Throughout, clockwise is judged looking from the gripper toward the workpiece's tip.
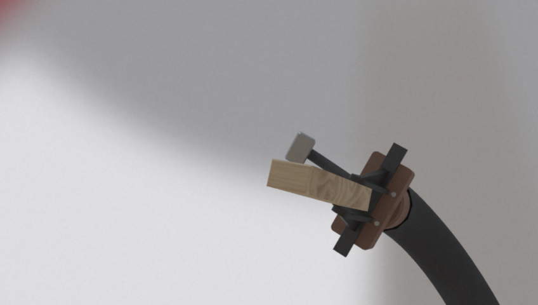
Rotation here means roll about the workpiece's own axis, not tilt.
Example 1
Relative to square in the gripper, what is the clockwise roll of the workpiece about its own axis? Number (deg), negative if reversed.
19.1
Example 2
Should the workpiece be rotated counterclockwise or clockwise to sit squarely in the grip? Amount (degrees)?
Counterclockwise, 19.1°
